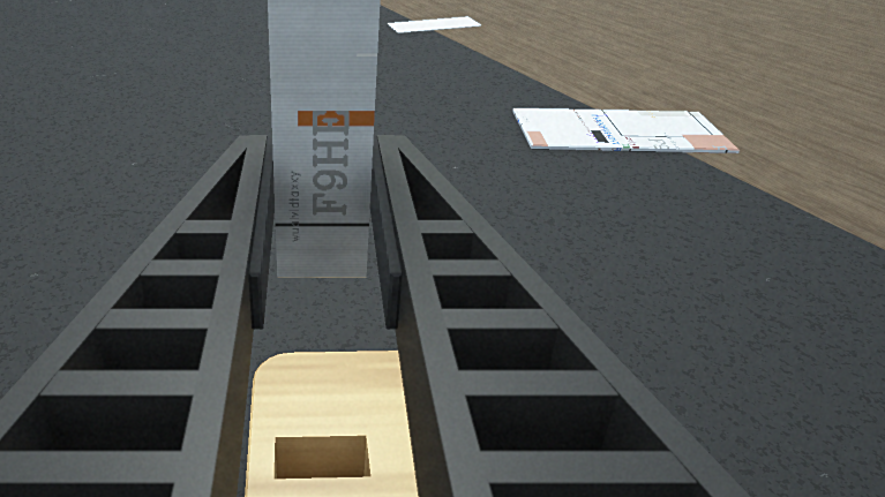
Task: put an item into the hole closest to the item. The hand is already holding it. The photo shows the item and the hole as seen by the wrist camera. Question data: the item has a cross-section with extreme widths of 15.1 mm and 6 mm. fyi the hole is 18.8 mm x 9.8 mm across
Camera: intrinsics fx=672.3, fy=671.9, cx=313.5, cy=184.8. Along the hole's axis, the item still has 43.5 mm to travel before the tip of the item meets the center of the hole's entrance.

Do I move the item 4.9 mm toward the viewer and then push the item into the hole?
Yes. It's already straight, so go ahead.
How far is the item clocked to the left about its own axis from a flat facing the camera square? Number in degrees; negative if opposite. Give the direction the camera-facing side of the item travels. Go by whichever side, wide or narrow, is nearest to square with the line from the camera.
-0.8
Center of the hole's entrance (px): (321, 456)
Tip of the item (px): (321, 267)
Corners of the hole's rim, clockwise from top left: (275, 437), (366, 435), (370, 476), (273, 479)
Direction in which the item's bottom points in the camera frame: [0.00, 0.86, 0.51]
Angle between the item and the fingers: 90.0°
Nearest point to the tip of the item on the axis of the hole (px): (323, 285)
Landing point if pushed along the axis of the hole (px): (320, 436)
